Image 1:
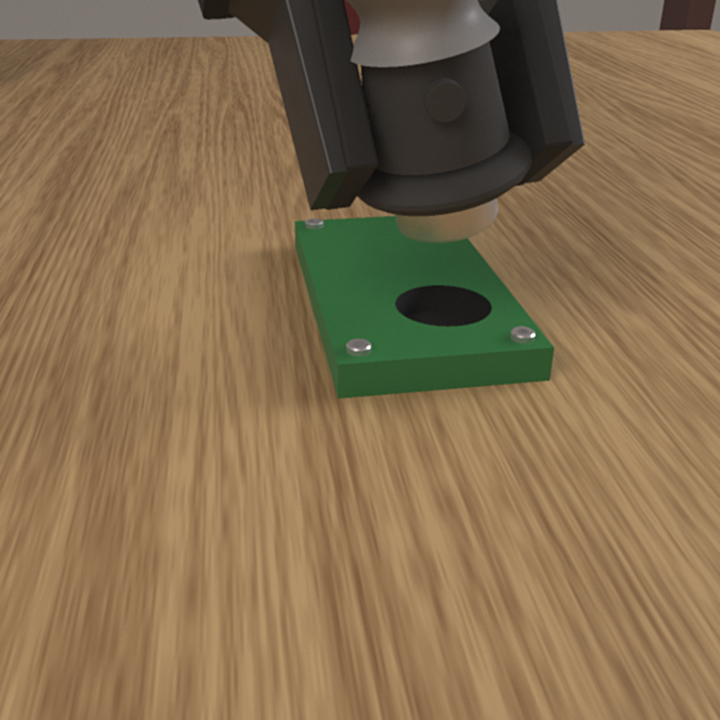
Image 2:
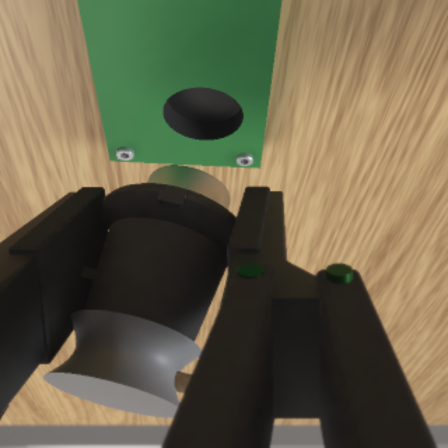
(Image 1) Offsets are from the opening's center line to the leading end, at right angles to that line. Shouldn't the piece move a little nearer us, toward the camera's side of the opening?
No
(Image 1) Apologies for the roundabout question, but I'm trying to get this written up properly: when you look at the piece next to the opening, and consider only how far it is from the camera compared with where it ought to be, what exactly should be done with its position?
Move it farther from the camera
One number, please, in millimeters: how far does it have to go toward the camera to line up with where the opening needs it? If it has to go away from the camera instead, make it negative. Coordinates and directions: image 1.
-4 mm
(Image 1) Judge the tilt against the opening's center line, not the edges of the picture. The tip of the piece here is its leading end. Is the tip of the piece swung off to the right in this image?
Yes.
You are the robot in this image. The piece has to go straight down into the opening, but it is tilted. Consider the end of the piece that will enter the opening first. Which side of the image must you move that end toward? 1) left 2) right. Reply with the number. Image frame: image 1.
1
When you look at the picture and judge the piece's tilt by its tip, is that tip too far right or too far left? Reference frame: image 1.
The tip is too far right.
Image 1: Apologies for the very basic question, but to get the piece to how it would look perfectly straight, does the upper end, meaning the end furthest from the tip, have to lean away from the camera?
Yes
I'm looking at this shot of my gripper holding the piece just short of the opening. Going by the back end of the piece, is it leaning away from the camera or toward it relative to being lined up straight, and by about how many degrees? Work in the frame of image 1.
Toward the camera, 7°
